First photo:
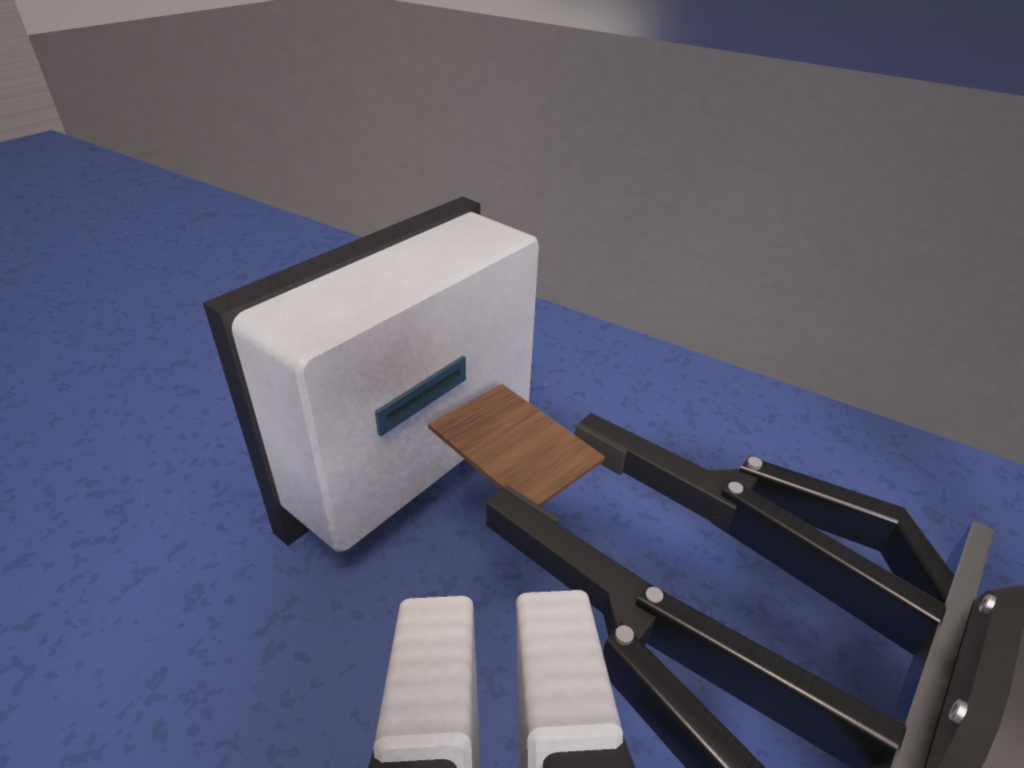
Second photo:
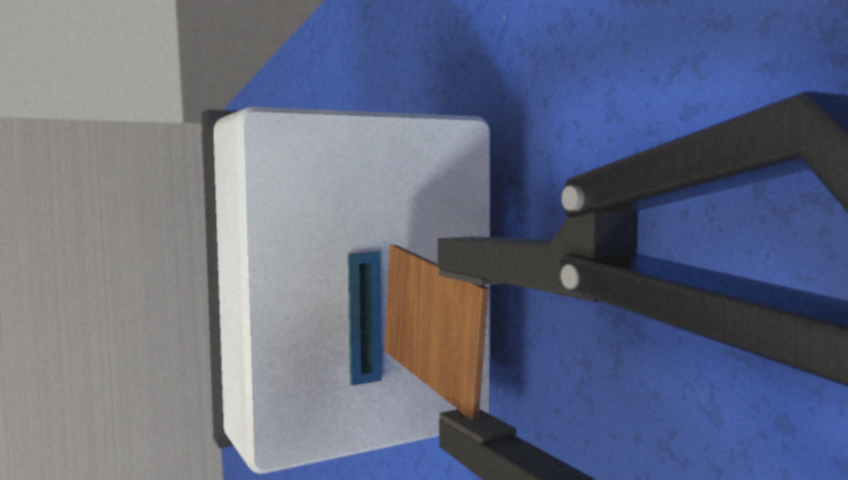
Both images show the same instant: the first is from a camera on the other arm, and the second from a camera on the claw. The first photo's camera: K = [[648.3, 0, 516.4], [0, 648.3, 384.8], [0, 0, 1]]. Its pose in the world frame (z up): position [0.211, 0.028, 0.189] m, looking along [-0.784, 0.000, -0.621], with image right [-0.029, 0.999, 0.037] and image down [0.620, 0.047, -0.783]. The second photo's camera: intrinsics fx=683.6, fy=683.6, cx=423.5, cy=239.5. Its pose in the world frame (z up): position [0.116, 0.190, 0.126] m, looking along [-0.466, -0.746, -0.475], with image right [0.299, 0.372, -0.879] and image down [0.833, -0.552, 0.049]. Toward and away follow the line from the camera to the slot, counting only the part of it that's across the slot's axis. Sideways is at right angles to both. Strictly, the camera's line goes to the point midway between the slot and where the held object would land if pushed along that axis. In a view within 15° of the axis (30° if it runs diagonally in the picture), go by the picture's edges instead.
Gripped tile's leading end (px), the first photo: (466, 404)
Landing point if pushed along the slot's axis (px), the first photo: (441, 390)
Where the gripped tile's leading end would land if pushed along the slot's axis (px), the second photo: (373, 292)
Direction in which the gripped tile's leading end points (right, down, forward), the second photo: [-0.48, -0.20, 0.85]
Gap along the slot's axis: 12.9 mm
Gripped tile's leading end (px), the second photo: (390, 298)
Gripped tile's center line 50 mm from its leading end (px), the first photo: (561, 478)
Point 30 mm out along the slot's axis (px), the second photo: (406, 336)
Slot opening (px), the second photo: (366, 318)

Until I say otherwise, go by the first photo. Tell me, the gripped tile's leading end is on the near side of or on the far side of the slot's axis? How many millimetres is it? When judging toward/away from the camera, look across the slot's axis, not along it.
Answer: Far side, 7.8 mm

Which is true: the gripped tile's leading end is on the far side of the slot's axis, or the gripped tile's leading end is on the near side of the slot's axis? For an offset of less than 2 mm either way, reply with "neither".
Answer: Far side

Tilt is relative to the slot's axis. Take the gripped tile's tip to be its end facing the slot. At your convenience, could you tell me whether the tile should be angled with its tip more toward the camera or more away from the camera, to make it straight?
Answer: Toward

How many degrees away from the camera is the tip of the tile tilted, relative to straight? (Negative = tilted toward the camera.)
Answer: 5°
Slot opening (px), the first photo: (425, 395)
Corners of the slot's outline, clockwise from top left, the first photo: (386, 415), (460, 367), (460, 376), (387, 425)
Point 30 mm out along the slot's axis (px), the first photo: (485, 431)
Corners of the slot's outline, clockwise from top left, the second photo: (359, 263), (371, 262), (373, 372), (360, 374)
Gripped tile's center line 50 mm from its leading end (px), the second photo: (473, 350)
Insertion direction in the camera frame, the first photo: [-0.77, -0.42, 0.48]

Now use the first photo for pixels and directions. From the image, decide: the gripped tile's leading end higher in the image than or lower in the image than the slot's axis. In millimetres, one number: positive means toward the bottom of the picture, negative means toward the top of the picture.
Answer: -4.7

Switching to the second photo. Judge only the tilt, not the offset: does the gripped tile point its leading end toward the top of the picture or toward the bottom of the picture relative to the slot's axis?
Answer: Up
